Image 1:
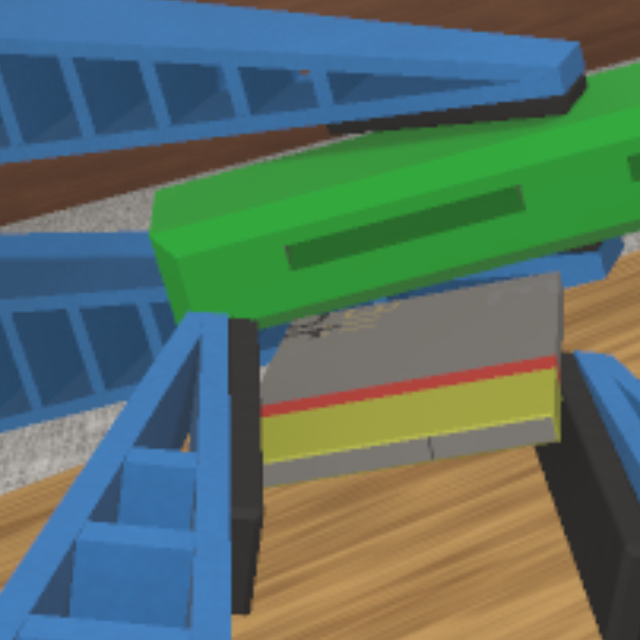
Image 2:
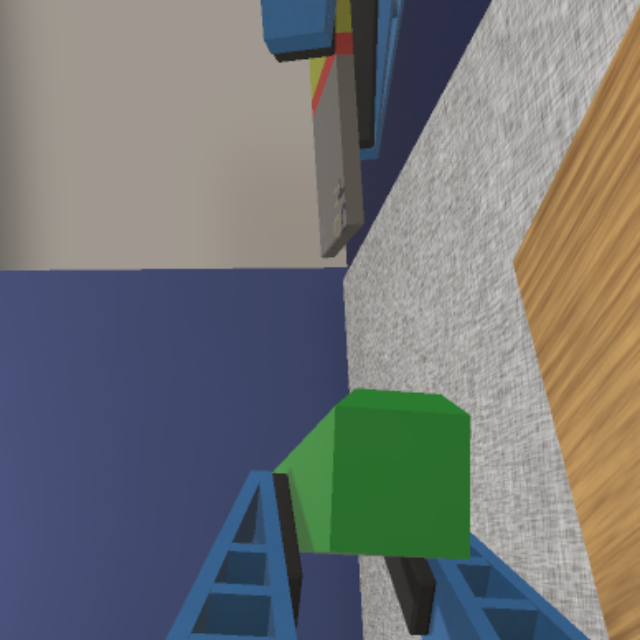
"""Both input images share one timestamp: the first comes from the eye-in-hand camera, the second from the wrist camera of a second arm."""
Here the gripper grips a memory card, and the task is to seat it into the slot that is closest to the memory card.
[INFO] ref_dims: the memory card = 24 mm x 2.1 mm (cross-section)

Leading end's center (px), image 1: [426, 306]
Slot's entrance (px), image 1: [404, 228]
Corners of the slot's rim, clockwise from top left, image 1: [283, 246], [520, 184], [526, 210], [291, 271]
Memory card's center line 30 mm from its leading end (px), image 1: [388, 444]
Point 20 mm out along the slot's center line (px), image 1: [426, 307]
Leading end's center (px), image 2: [340, 243]
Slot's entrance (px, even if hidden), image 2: [348, 423]
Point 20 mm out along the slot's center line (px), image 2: [353, 272]
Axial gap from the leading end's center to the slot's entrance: 24 mm
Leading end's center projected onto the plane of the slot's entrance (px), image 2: [333, 422]
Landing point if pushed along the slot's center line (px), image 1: [400, 211]
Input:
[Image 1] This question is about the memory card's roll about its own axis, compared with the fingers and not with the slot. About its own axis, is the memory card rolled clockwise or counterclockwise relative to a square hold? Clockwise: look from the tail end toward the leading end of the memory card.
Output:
Counterclockwise
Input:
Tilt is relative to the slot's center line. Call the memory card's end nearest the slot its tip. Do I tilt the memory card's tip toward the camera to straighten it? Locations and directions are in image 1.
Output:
Yes.
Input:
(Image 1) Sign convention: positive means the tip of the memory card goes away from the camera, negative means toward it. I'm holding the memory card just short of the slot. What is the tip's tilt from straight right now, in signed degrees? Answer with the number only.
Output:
7
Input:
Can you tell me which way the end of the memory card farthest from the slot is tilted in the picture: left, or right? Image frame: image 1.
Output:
Left
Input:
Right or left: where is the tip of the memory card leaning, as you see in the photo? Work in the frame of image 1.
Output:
right
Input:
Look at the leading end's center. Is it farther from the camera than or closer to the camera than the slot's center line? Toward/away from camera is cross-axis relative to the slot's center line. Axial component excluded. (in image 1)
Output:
Closer
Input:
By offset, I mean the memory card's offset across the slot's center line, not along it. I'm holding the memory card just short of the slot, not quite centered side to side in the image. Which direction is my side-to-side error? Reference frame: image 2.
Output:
Leftward.
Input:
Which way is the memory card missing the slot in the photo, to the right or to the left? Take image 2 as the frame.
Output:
It's missing it to the left.
